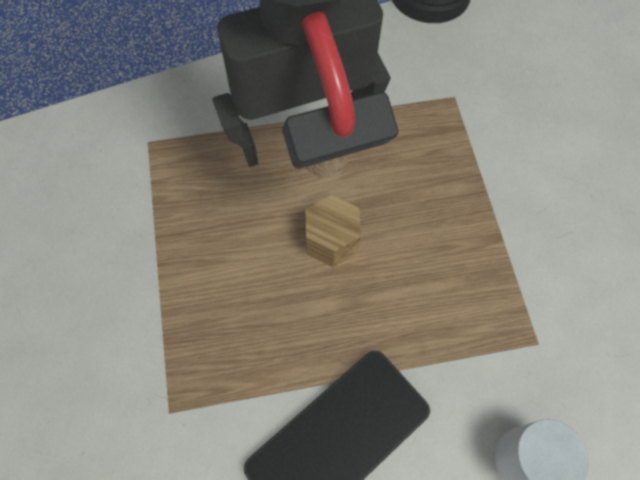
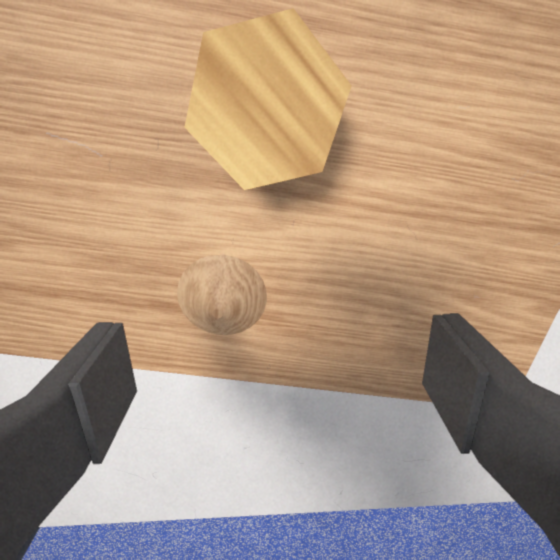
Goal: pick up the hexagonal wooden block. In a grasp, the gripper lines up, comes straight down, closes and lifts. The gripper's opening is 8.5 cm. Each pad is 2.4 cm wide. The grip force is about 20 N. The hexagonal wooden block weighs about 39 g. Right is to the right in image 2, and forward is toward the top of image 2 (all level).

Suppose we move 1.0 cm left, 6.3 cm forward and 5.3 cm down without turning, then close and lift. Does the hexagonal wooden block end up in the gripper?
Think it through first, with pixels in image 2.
Open fingertips: (125, 118) and (368, 113)
Their height above the table: 1.9 cm
Way in: clear.
The fingers overlap it by 1.9 cm from their tips.
Width at the pads: 5.0 cm
Once gripped, the pads press on it head-on.
Weight: about 39 g
Center of mass: (267, 107), 0.2 cm horizontally from the middle of where it's gripped
The pads can hold that.
Answer: Yes.

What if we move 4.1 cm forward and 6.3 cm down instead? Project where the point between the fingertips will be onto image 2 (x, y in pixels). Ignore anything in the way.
(276, 176)

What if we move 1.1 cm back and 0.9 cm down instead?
(278, 367)
